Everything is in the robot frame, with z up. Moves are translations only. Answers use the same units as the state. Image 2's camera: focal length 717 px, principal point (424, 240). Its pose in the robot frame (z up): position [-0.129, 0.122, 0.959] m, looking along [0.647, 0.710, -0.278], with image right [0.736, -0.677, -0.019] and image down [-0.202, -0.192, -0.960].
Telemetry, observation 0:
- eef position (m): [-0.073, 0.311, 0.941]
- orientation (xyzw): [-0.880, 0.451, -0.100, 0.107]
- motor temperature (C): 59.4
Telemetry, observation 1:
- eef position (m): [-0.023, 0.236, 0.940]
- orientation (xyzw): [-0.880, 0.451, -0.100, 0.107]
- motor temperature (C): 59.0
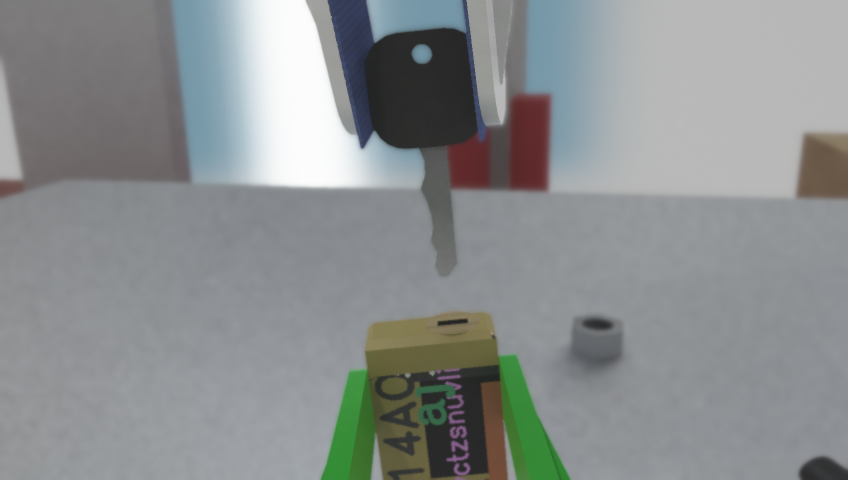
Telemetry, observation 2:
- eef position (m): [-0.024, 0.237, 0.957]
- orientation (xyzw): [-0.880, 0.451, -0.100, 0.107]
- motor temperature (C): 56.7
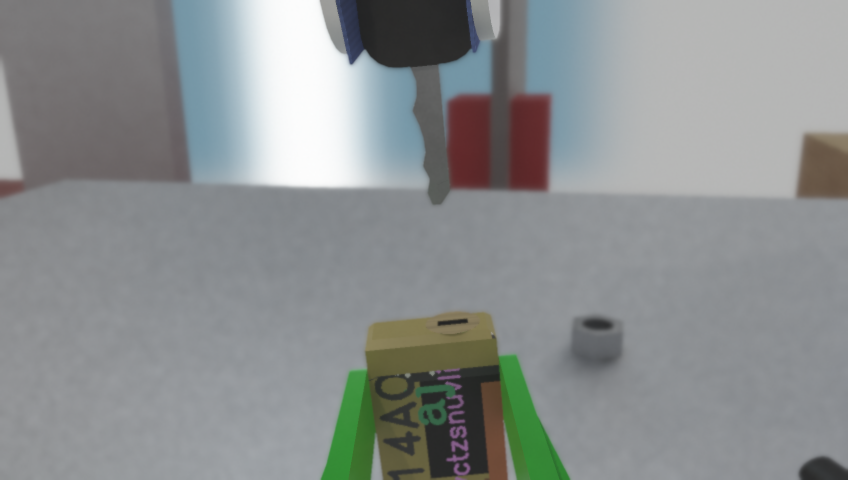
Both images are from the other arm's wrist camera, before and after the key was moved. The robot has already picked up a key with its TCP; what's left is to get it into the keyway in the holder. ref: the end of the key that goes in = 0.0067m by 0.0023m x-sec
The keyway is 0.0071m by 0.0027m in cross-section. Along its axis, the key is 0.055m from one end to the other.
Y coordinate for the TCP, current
0.237
